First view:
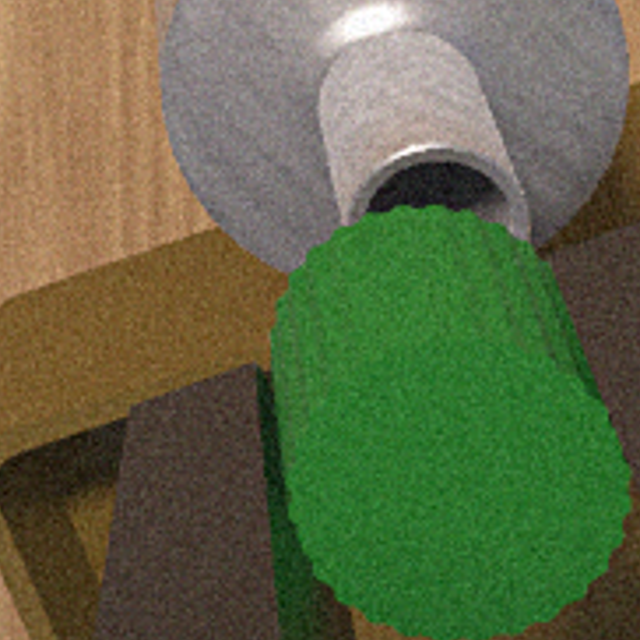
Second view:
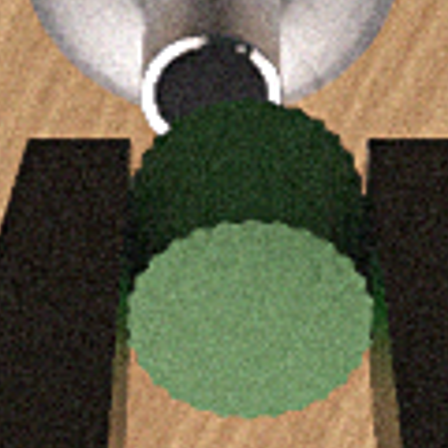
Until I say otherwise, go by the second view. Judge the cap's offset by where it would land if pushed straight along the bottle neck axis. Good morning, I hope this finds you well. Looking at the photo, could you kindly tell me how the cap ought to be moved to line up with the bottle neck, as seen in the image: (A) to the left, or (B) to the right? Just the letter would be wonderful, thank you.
A
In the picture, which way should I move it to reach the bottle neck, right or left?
left
